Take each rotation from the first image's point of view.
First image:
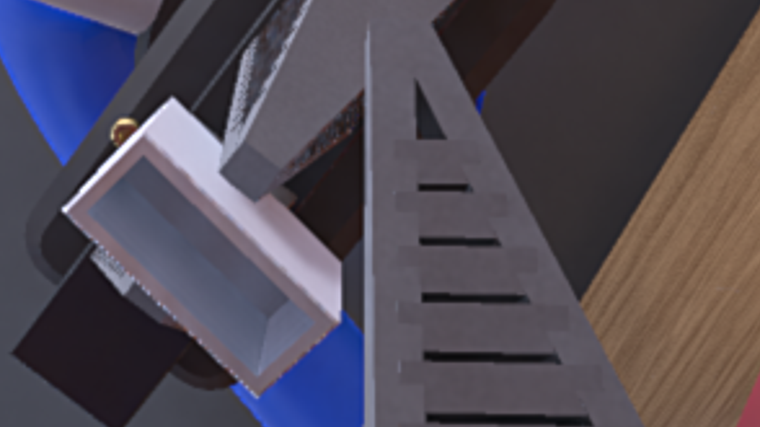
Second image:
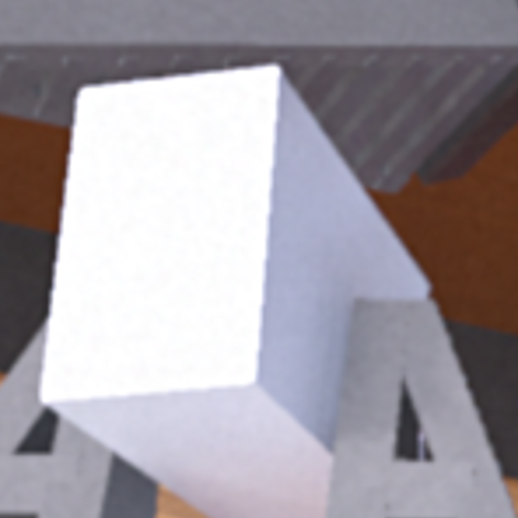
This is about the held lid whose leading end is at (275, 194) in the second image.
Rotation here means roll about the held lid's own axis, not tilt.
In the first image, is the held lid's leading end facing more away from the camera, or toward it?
Toward

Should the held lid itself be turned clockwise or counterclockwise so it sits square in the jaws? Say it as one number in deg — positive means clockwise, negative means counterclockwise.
-7.9
